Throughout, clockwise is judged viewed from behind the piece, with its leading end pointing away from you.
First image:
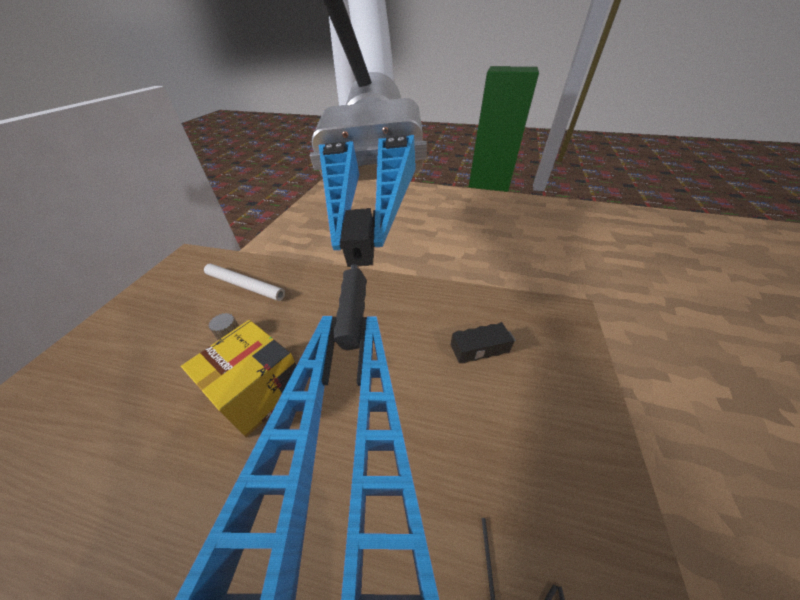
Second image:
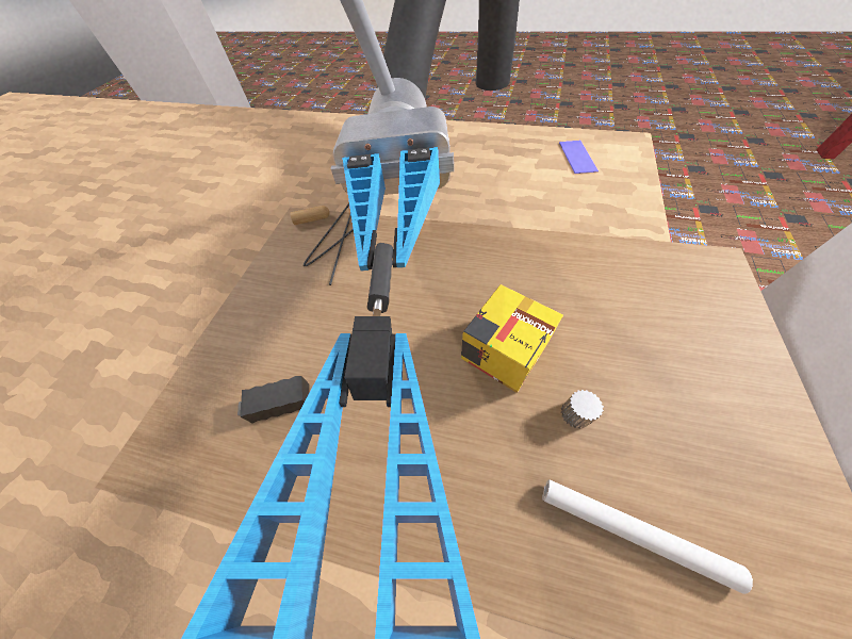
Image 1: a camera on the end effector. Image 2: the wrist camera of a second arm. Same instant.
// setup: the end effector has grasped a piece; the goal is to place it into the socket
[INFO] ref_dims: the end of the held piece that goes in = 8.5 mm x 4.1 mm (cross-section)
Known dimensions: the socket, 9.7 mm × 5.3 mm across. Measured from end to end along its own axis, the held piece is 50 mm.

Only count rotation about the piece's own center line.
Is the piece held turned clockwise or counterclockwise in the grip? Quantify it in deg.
19° counterclockwise
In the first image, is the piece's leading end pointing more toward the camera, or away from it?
away
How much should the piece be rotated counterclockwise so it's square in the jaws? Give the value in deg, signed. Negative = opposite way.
-19
